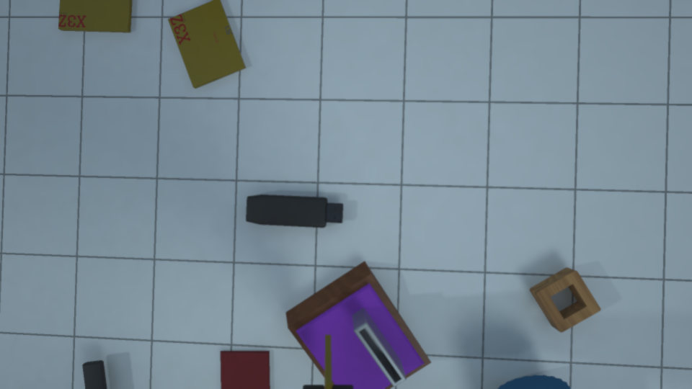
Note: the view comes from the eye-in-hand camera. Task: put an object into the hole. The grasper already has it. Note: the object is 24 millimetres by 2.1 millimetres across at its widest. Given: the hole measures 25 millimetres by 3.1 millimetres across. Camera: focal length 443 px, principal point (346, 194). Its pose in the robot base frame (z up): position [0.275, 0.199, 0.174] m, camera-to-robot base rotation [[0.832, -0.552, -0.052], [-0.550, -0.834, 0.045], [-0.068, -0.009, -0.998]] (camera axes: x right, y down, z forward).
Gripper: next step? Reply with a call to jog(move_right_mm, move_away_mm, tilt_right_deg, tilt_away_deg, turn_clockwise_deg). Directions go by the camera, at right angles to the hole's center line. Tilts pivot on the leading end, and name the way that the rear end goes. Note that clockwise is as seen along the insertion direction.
jog(19.9, -0.7, -1, 0, -35)
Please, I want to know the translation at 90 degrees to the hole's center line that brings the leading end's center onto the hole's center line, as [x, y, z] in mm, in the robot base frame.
[17.9, -8.5, -1.6]
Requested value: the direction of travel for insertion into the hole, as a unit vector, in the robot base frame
[0.00, 0.19, -0.98]
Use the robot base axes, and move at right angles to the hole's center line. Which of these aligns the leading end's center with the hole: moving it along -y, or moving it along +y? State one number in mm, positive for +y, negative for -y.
-8.5
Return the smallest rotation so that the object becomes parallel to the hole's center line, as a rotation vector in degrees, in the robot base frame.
[0, -1, 0]
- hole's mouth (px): (380, 355)
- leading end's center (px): (327, 365)
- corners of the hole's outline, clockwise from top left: (358, 331), (365, 327), (401, 379), (395, 383)
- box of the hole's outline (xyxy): [358, 327, 401, 383]
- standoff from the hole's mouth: 1.3 mm
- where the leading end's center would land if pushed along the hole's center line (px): (327, 363)
